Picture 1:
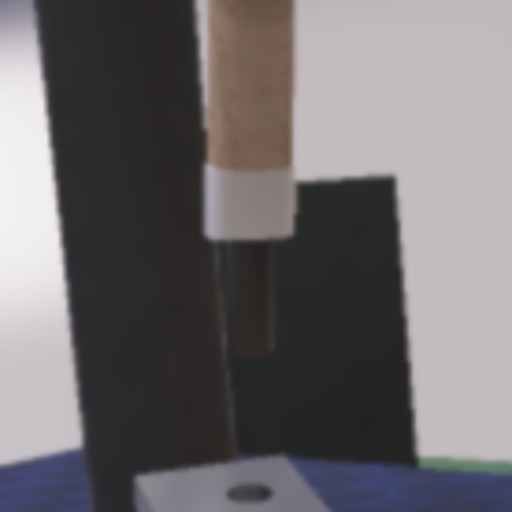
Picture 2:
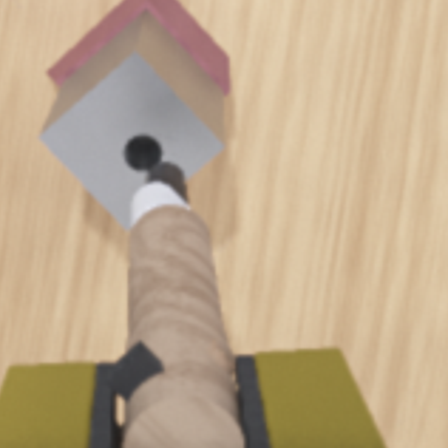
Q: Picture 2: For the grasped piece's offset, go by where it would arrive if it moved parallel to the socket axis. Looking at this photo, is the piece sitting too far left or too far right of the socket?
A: It's sitting too far right.

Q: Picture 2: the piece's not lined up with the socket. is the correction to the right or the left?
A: to the left

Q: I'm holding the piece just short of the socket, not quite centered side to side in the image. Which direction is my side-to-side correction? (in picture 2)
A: Leftward.

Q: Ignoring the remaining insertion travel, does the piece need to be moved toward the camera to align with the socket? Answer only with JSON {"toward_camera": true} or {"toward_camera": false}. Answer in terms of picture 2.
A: {"toward_camera": false}

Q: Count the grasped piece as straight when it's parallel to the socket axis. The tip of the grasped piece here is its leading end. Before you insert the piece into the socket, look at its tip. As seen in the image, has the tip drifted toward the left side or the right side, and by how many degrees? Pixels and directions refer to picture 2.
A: The left side, 3 degrees
